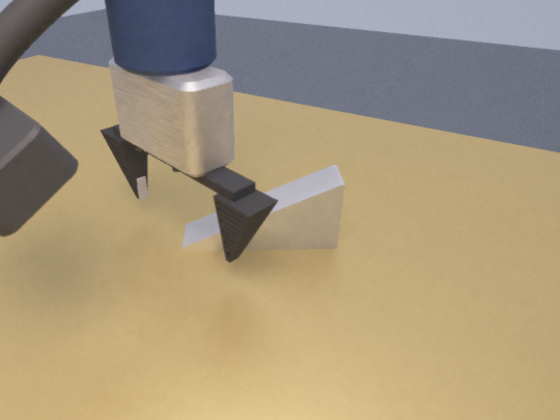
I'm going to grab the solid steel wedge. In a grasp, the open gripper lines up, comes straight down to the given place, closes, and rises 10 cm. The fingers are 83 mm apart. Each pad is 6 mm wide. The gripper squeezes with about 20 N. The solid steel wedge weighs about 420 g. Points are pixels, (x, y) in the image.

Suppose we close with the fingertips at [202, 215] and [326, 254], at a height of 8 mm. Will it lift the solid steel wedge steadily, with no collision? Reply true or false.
false
